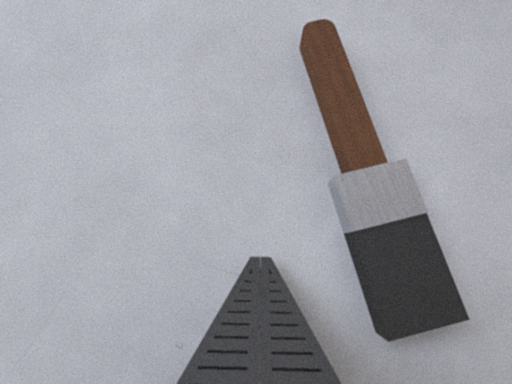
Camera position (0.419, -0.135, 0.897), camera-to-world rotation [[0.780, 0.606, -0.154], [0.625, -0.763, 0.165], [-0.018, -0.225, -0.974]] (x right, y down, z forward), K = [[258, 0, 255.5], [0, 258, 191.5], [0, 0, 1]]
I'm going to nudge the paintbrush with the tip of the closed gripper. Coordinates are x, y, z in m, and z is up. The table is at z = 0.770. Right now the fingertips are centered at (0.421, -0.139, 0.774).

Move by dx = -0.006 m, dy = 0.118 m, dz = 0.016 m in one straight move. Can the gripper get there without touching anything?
No.

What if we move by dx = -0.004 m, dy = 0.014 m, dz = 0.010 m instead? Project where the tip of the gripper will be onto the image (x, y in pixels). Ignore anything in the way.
(275, 230)
